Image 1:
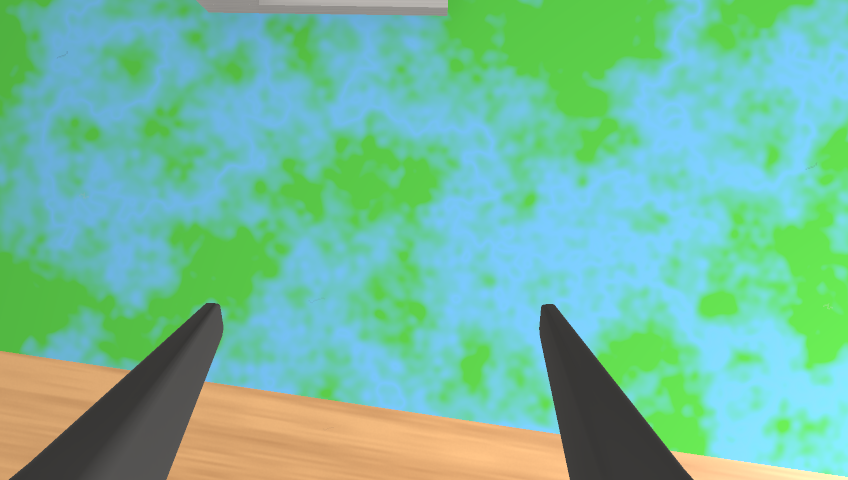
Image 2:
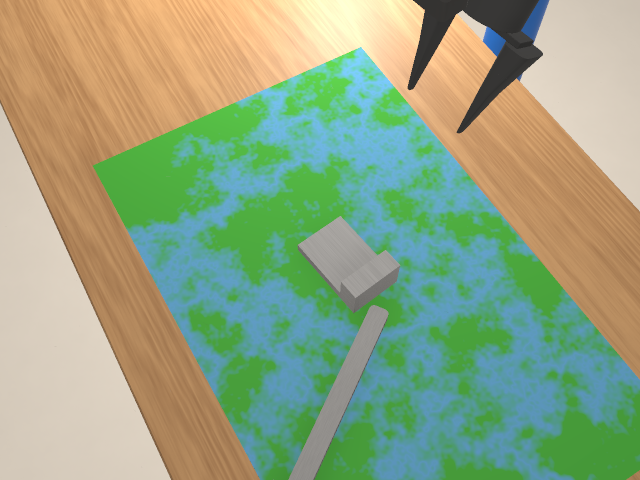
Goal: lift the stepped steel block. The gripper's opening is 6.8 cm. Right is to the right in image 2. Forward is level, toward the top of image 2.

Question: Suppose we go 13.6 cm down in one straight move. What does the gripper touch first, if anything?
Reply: The table
